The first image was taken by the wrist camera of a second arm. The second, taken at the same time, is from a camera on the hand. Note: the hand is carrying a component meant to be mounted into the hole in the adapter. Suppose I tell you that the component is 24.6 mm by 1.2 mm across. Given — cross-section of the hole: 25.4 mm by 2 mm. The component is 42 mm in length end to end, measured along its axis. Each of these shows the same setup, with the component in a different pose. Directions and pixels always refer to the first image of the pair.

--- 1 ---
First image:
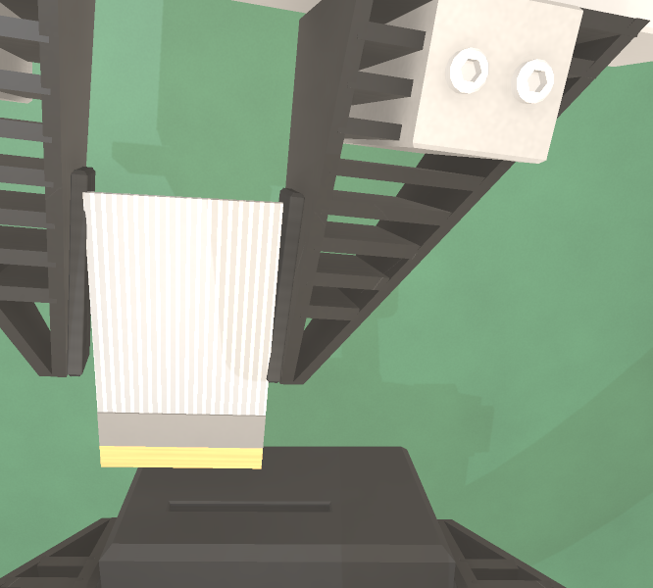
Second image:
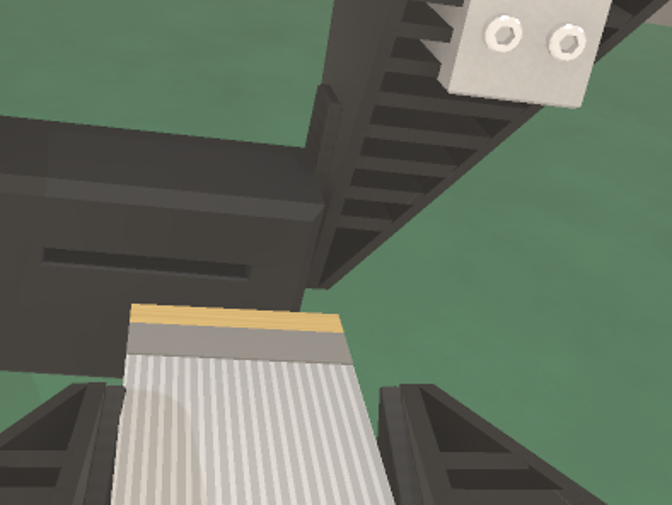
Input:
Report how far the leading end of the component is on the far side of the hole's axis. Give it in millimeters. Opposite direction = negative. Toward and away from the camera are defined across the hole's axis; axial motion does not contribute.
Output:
2

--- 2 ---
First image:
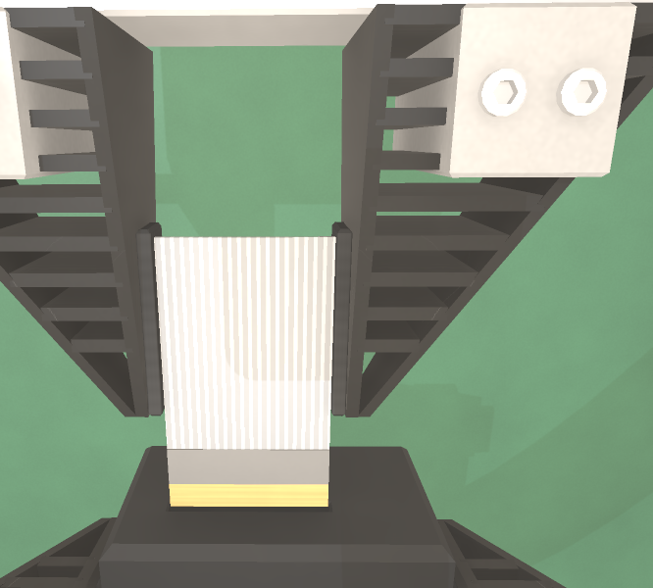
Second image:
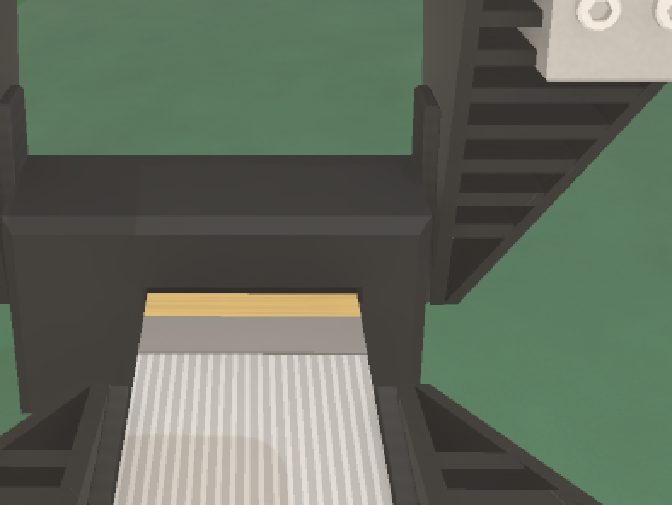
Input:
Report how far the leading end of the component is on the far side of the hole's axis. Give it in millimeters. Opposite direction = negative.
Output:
0

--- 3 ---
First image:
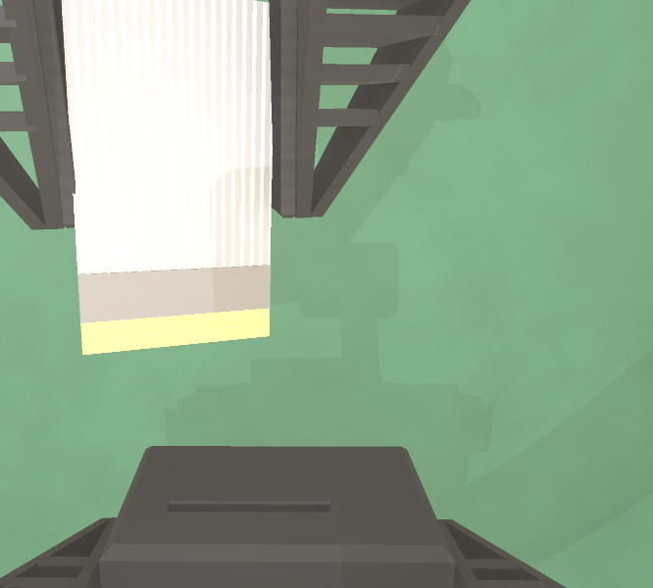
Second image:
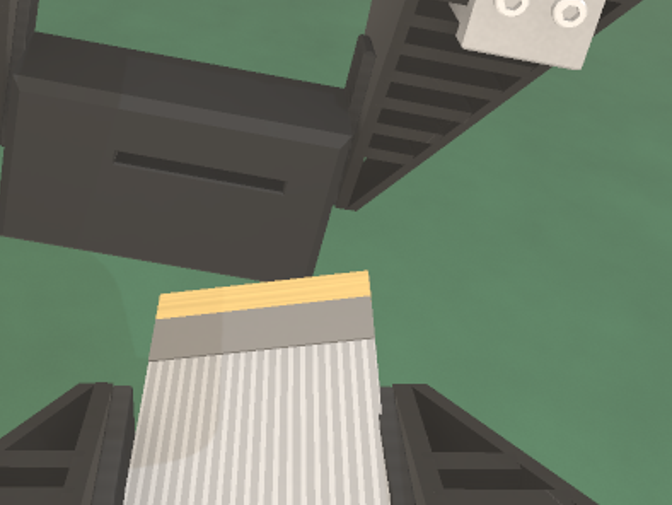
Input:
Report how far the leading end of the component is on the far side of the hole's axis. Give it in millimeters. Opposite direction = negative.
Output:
-5
